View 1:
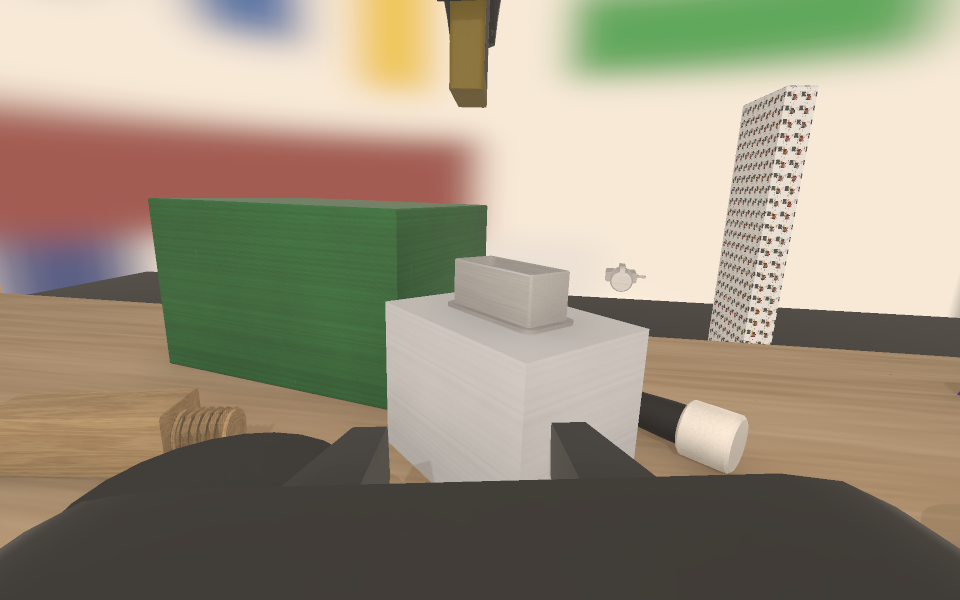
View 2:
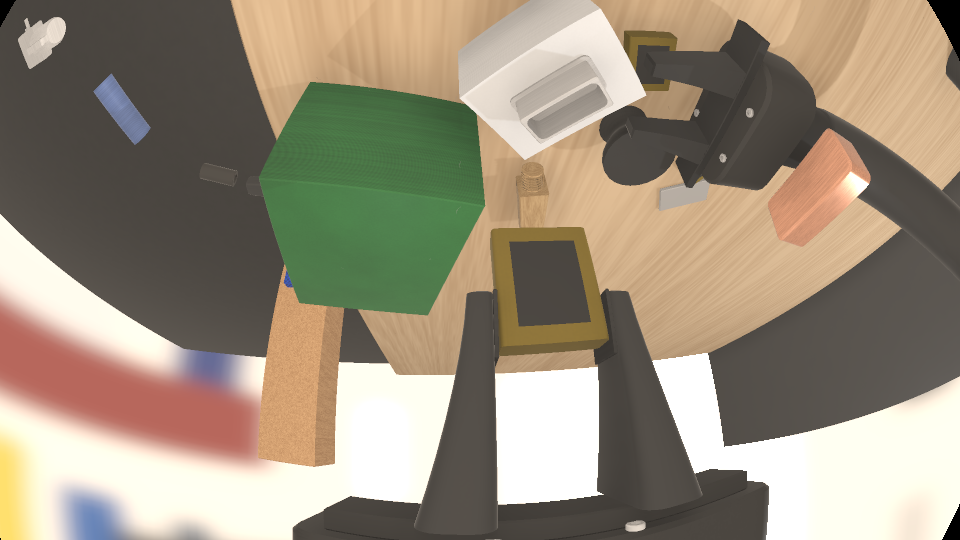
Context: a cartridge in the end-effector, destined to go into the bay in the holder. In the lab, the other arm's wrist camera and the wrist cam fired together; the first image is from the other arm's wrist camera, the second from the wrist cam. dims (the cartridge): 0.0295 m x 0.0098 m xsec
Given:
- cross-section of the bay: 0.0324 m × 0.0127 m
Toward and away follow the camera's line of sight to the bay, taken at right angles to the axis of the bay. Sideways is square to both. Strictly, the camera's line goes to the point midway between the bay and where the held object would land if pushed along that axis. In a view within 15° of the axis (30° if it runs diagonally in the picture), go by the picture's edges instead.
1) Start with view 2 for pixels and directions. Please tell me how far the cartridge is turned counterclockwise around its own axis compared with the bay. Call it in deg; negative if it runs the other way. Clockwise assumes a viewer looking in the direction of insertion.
-40.9
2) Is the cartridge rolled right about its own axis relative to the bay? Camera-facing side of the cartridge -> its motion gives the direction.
Yes
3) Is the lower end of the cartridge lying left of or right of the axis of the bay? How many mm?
Left, 22.5 mm
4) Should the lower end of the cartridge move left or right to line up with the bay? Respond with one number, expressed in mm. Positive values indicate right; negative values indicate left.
22.5
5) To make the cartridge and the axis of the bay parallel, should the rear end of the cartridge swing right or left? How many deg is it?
0.0 degrees
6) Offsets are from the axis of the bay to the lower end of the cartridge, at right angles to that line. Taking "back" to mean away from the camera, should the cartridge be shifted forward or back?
forward
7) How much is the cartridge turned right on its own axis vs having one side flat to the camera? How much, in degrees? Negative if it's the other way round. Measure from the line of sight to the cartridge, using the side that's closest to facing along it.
15.2
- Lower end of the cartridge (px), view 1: (469, 98)
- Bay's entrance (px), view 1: (508, 264)
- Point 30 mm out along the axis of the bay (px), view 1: (513, 159)
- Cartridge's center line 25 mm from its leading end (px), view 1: (471, 10)
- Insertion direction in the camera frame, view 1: [-0.03, 0.97, 0.23]
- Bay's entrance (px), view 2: (567, 112)
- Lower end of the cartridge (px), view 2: (536, 236)
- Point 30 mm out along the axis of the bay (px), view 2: (588, 163)
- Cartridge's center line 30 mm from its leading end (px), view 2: (551, 327)
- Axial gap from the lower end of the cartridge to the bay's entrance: 49.2 mm
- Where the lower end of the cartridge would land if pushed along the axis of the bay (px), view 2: (517, 138)
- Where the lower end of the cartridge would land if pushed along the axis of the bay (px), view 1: (466, 254)
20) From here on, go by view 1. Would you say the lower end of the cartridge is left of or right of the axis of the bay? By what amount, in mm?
Left, 13.7 mm
